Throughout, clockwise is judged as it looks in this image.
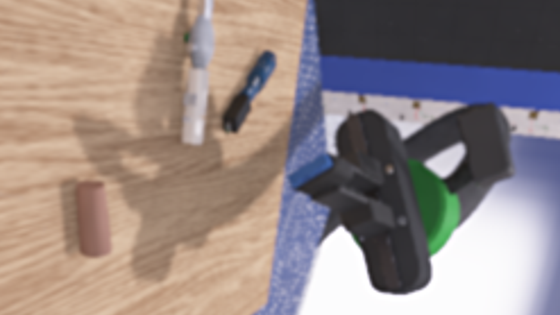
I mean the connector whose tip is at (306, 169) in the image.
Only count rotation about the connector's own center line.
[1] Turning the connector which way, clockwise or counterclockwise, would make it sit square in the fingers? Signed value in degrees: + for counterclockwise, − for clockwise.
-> -7.8
